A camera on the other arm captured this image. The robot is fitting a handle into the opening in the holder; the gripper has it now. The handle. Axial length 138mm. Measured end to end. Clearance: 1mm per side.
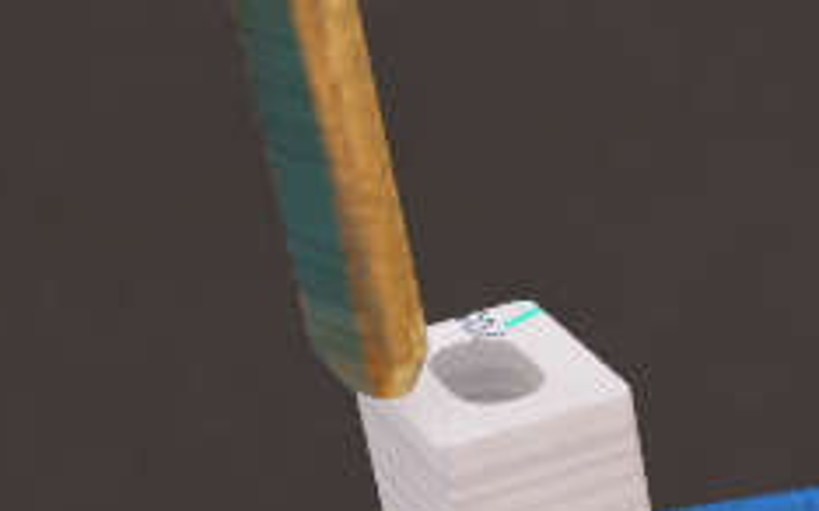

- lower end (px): (378, 384)
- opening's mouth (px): (486, 370)
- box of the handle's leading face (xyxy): [343, 369, 414, 399]
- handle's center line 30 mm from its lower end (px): (308, 70)
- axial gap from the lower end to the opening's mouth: 1.5 mm
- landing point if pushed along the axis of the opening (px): (382, 398)
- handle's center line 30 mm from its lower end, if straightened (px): (308, 70)
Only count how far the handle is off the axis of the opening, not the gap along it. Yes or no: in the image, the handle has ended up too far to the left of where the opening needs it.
Yes
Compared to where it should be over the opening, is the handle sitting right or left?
left
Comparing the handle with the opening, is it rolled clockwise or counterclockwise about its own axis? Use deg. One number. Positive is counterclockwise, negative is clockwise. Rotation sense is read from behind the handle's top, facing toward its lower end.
19.1
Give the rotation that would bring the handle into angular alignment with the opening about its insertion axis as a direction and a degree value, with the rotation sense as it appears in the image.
clockwise 19.1 deg
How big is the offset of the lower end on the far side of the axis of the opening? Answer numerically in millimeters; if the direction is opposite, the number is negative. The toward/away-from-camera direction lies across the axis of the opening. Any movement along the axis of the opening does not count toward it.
-2.4
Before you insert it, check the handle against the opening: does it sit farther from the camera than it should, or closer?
Closer
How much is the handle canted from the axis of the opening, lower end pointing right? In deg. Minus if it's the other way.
0.0
